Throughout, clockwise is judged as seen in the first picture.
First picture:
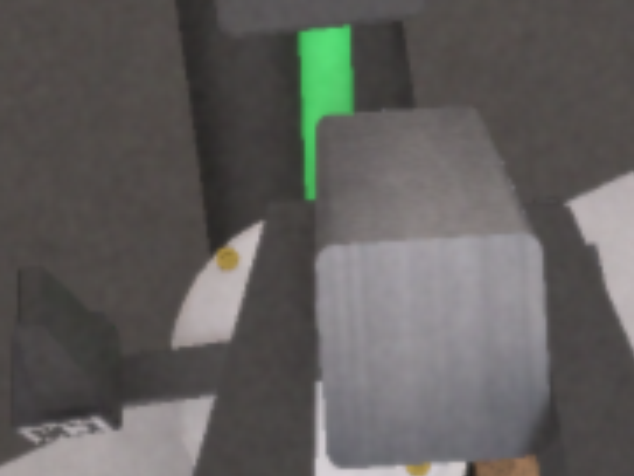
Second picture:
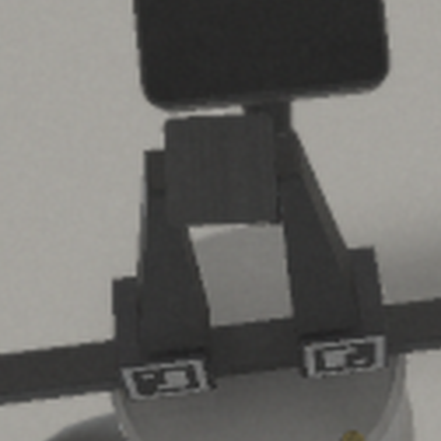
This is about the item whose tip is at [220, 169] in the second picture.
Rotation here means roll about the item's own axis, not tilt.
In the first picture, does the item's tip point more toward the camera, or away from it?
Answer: Away
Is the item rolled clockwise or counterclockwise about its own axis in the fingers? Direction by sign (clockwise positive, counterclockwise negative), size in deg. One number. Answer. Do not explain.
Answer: -4
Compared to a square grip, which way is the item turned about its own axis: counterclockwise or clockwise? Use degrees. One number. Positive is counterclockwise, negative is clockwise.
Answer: 4
